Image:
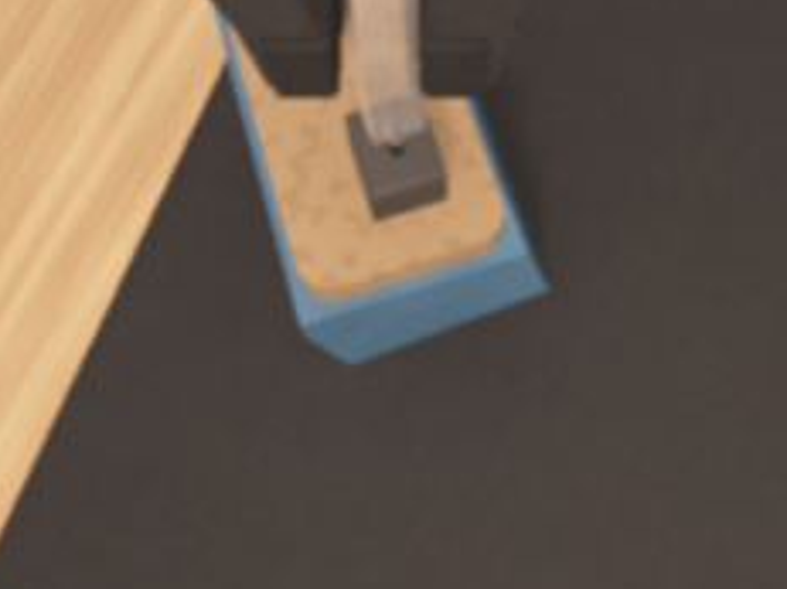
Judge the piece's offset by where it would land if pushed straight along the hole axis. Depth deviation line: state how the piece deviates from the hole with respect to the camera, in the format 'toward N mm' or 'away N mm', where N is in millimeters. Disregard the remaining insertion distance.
toward 2.6 mm
